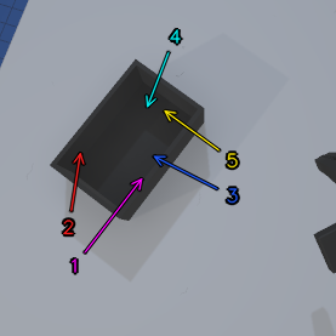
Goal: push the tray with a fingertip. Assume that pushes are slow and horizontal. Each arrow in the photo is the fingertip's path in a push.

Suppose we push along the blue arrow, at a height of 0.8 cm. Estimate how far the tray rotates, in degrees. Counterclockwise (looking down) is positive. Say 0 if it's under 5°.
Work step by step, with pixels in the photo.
The push goes from [217, 188] to [154, 156].
In the photo, it goes mostly left.
The center of mass is at [133, 143].
The push's line passes through the center of mass.
Pushing left, through the center of mass, slides it with almost no turn.
Answer: 0
